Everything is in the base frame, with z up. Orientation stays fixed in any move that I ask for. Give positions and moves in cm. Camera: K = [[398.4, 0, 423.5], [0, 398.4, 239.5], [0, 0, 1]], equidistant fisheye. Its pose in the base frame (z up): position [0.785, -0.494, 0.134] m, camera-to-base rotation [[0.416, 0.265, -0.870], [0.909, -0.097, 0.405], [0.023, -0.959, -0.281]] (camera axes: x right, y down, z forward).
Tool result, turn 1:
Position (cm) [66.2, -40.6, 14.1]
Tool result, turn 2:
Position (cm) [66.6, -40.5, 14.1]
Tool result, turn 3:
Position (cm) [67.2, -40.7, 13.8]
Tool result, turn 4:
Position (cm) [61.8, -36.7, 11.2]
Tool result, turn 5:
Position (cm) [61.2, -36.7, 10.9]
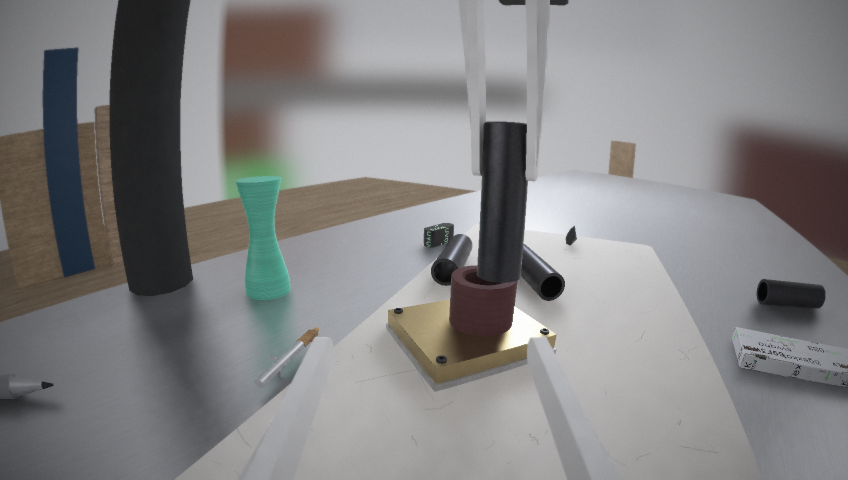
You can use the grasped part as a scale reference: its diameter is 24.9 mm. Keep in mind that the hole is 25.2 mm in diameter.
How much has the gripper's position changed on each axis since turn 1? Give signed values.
[-5.0, 3.9, -3.2]

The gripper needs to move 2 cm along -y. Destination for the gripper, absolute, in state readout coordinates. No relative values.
[61.2, -38.7, 10.9]
